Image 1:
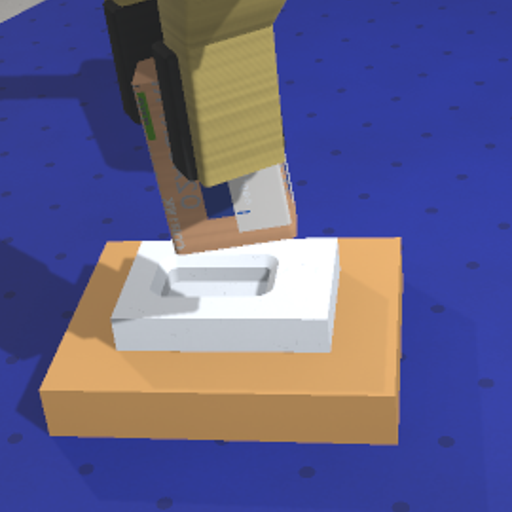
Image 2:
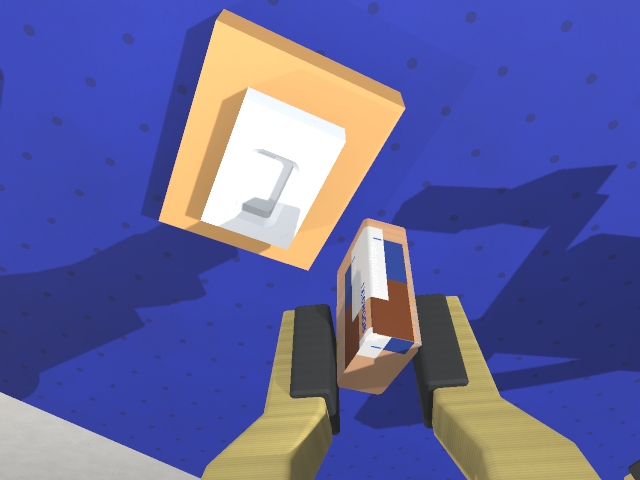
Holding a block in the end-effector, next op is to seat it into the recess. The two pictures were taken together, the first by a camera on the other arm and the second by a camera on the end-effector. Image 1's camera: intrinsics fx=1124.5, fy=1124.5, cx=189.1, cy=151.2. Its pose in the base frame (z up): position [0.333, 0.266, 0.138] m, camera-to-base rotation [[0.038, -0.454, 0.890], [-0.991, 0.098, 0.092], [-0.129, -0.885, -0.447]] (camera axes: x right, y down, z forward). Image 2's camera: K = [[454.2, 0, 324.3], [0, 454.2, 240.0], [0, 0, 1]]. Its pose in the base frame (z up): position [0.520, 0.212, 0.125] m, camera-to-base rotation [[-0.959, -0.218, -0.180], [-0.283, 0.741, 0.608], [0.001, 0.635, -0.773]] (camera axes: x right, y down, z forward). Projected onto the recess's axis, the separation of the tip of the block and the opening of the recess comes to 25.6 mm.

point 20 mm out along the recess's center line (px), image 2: (254, 235)
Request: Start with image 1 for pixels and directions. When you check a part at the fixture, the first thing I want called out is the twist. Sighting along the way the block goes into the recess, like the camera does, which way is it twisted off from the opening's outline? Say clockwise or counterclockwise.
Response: counterclockwise
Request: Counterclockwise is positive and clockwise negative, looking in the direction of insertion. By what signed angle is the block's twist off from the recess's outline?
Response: +7.0°
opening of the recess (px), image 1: (214, 275)
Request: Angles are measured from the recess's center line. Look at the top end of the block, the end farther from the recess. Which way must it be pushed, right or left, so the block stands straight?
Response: Right
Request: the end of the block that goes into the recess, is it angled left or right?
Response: right
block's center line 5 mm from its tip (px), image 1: (230, 204)
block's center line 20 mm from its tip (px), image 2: (373, 322)
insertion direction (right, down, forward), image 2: [0.00, -0.63, 0.77]
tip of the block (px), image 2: (369, 252)
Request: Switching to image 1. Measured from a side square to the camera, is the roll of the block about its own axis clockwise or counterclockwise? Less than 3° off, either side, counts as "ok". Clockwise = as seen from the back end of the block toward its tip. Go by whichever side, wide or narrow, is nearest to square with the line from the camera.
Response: clockwise
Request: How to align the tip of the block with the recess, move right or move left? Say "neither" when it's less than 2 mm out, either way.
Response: left
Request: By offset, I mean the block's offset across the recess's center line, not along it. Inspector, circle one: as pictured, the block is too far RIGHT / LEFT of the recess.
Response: Right
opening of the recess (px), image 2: (262, 190)
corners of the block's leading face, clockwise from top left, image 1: (179, 224), (295, 206), (297, 238), (174, 256)
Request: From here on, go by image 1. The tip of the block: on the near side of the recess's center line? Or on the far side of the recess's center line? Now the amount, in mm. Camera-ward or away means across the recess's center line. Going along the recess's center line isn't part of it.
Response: near side, 27.4 mm
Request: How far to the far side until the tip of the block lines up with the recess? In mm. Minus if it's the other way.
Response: 27.4
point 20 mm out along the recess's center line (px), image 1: (201, 185)
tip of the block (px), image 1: (236, 230)
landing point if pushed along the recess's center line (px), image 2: (362, 192)
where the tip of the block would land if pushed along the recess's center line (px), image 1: (252, 357)
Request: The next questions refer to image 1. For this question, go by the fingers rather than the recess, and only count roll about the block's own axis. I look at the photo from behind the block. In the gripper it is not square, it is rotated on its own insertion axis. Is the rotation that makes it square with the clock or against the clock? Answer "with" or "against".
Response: against
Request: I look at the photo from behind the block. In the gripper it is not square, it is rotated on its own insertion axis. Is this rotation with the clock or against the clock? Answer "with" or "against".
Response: with
